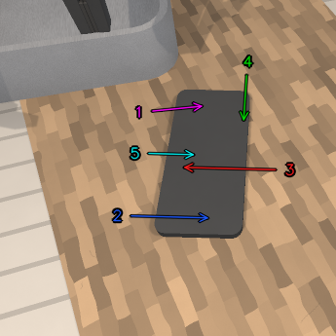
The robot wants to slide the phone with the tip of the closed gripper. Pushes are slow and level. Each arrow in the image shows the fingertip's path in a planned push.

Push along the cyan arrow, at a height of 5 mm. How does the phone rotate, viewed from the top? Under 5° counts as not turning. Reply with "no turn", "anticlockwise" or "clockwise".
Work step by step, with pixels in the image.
The push goes from [148, 153] to [193, 154].
In the image, it goes mostly right.
The center of mass is at [207, 156].
The push's line passes through the center of mass.
Pushing right, through the center of mass, slides it with almost no turn.
Answer: no turn
